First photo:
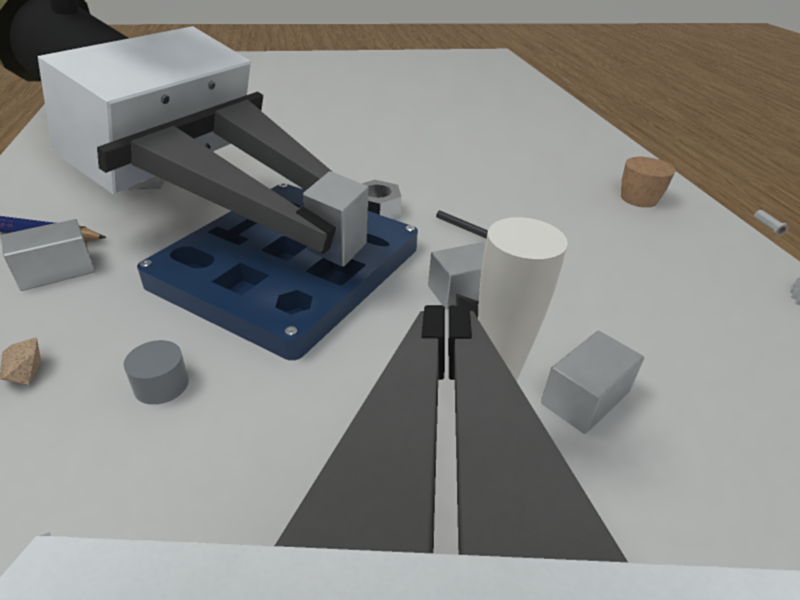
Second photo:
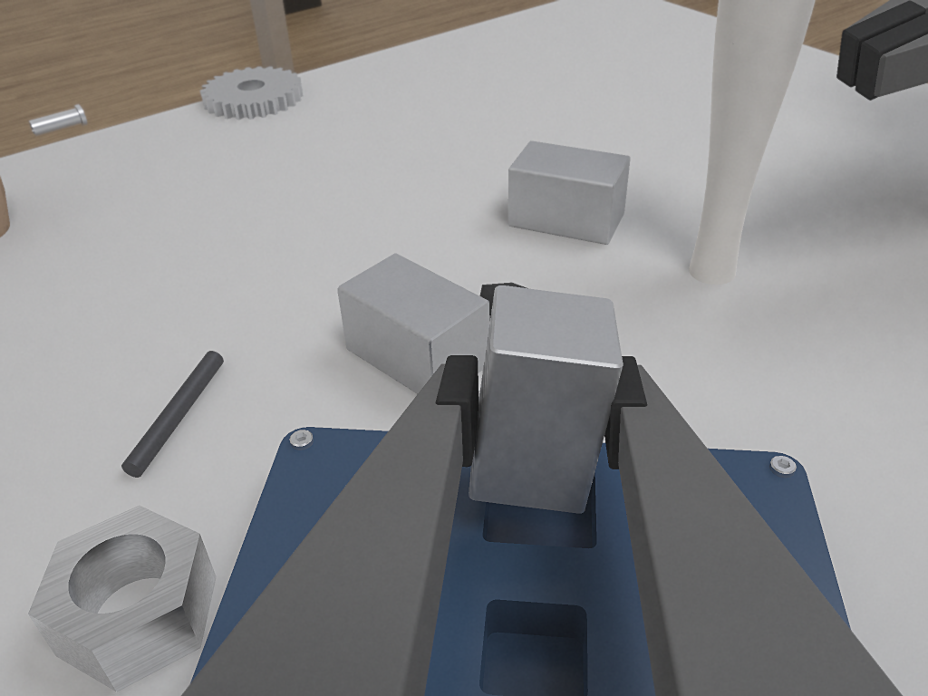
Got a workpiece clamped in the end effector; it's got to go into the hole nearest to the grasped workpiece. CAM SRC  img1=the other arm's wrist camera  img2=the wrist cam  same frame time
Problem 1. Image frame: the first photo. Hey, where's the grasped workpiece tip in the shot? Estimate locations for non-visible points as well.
(337, 246)
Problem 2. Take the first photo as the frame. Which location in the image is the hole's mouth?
(336, 267)
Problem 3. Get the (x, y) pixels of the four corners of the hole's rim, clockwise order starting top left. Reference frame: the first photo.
(304, 271), (331, 251), (366, 264), (341, 286)
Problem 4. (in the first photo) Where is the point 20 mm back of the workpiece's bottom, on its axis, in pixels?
(336, 218)
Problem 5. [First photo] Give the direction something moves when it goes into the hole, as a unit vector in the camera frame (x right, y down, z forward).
[-0.04, 0.79, 0.62]
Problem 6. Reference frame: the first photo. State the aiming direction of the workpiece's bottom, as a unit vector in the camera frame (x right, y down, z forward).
[-0.07, 0.68, 0.73]
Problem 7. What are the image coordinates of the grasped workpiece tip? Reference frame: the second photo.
(526, 468)
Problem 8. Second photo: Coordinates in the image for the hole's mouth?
(540, 500)
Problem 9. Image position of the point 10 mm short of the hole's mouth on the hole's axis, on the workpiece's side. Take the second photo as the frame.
(542, 471)
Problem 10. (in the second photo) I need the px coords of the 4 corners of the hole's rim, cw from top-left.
(490, 456), (594, 462), (596, 549), (481, 541)
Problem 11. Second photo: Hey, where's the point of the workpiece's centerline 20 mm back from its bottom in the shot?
(540, 398)
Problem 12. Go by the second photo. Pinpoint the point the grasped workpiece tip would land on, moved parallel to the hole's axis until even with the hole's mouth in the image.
(525, 504)
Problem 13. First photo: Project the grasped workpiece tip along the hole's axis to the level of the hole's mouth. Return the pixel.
(337, 264)
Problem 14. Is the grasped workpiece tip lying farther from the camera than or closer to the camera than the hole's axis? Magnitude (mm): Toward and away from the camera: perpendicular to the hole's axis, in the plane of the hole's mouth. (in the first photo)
4 mm farther
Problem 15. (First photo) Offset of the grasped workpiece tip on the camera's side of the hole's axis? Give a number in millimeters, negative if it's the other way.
-4
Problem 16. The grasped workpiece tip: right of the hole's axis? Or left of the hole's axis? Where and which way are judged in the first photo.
right
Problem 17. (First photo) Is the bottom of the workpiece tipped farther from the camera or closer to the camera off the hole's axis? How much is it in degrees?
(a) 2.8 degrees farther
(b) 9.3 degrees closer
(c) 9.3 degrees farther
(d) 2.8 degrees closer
c
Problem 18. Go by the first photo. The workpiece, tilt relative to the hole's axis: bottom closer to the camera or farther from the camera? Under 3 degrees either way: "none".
farther
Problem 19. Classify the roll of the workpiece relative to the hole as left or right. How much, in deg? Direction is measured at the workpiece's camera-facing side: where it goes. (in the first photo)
1.7 degrees right
